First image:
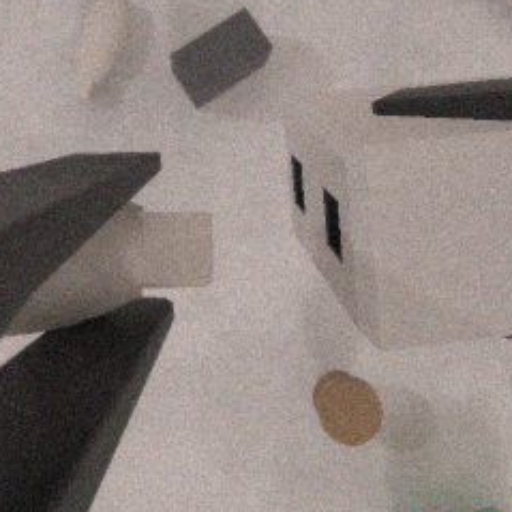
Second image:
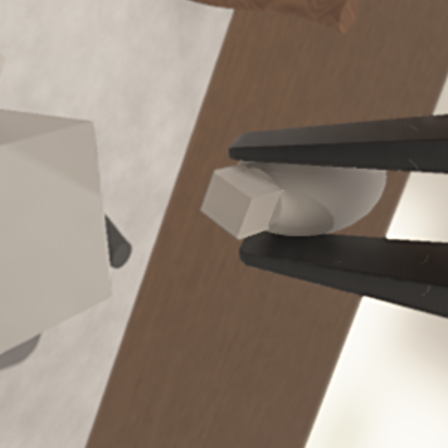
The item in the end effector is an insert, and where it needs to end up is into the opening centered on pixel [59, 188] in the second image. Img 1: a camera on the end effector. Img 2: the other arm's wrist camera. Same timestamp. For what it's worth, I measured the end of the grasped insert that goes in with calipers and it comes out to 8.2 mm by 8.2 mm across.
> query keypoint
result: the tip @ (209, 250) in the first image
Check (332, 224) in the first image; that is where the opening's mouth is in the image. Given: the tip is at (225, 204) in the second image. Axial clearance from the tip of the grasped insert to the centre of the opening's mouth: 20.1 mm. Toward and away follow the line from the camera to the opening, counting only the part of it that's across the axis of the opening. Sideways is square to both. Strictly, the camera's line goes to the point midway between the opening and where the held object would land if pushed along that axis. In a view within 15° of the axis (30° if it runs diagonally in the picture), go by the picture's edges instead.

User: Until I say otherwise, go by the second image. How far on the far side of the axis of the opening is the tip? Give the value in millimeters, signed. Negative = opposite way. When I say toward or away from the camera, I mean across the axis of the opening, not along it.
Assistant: -15.4
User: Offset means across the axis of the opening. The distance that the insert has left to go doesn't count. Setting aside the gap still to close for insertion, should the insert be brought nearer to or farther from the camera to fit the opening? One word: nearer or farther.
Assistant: farther
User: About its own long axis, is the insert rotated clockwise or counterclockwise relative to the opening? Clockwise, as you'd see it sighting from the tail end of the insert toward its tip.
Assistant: Counterclockwise
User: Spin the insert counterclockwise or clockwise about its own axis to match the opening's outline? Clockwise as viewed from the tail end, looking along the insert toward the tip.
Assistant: Clockwise
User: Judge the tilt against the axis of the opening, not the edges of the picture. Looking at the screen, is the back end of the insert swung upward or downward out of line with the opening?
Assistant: downward
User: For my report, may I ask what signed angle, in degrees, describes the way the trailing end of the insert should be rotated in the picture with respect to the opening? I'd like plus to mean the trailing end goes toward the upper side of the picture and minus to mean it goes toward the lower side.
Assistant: +5.2°
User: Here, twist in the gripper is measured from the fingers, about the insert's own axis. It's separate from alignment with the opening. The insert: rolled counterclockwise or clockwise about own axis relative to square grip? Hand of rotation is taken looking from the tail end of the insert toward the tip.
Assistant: Counterclockwise
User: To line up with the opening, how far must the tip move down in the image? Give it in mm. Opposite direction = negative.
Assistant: -12.4
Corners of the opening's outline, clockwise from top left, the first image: (323, 188), (337, 203), (341, 261), (327, 243)
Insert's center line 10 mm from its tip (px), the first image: (128, 250)
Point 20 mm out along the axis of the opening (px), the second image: (138, 161)
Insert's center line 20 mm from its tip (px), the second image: (289, 186)
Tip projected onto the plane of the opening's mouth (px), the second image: (143, 241)
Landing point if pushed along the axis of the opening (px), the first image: (367, 232)
